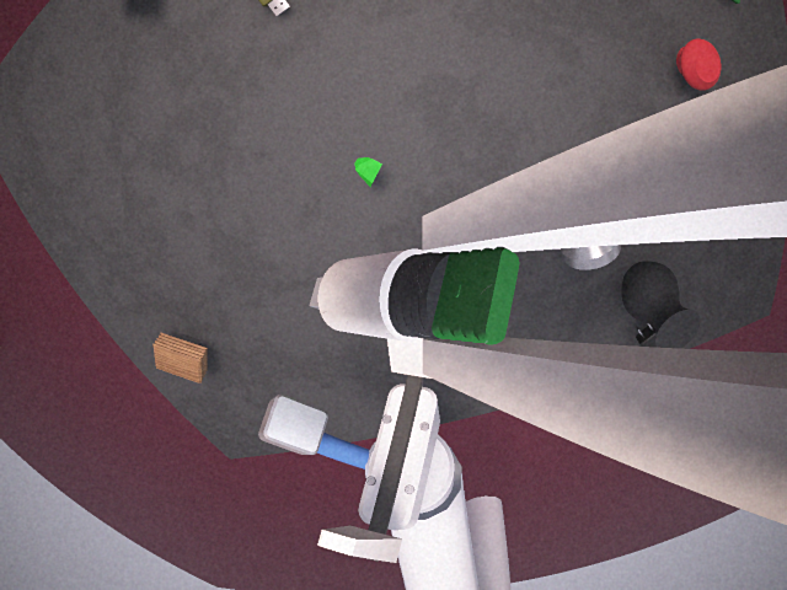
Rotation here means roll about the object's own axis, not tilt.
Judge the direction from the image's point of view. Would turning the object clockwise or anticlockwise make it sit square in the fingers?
anticlockwise
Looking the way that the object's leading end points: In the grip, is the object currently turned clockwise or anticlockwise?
clockwise
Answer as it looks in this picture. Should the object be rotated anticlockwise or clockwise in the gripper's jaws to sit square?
anticlockwise
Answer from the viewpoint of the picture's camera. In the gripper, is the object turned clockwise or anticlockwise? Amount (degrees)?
clockwise, 18°
